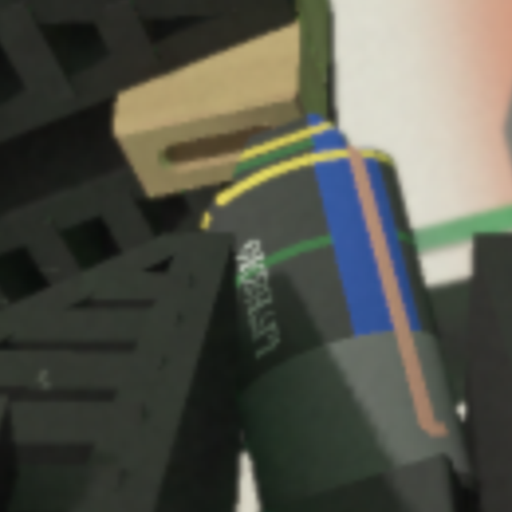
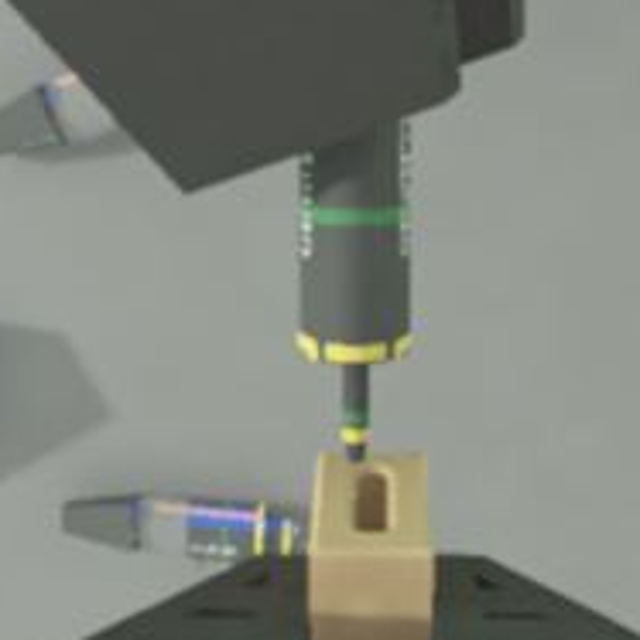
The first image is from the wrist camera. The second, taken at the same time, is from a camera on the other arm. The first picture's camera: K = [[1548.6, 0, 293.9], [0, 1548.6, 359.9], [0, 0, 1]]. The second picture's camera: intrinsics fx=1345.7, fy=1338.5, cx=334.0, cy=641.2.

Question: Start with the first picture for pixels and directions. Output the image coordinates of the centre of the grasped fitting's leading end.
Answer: (284, 130)
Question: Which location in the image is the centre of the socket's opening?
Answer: (220, 149)
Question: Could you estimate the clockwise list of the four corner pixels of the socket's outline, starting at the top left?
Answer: (159, 150), (272, 127), (281, 147), (169, 170)
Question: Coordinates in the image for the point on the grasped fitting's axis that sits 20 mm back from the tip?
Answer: (326, 319)
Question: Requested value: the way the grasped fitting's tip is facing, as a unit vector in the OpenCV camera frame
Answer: [-0.15, -0.74, 0.65]
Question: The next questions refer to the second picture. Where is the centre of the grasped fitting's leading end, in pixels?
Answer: (355, 452)
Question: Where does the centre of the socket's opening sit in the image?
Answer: (371, 497)
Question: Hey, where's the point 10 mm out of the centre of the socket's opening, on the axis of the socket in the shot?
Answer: (373, 354)
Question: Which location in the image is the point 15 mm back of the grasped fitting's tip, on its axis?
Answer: (355, 230)
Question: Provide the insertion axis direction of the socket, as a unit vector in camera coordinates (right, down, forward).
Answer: [0.01, 0.84, 0.54]
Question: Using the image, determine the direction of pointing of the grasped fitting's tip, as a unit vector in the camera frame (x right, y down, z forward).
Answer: [0.01, 0.93, 0.37]
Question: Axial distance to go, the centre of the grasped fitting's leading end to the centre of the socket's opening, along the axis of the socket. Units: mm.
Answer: 0.7 mm
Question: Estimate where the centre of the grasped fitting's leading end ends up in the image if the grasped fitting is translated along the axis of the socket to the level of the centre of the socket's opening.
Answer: (355, 461)
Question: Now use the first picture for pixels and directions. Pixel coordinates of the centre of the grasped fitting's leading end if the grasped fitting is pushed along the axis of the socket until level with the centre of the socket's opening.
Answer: (284, 124)
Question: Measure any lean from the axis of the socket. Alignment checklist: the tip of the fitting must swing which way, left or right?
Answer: right
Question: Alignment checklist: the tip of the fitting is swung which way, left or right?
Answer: left
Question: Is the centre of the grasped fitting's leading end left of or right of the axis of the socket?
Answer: Right
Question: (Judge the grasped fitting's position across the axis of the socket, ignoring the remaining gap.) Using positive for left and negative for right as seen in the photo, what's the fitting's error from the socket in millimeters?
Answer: -4.8 mm
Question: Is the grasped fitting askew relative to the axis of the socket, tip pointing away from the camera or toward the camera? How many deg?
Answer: 4° away
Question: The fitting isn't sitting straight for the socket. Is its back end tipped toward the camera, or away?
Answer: Toward
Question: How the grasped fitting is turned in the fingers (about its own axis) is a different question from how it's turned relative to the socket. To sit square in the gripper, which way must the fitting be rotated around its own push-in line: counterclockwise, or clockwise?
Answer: It must be rotated clockwise, by 17 degrees.
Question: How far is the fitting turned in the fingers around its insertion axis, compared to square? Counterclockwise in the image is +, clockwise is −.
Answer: 17°
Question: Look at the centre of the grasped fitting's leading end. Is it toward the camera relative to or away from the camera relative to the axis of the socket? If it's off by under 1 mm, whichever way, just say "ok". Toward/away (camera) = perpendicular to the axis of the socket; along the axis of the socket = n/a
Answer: Toward
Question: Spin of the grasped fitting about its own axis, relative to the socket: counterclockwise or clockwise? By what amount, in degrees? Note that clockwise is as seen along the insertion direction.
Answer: 1° counterclockwise
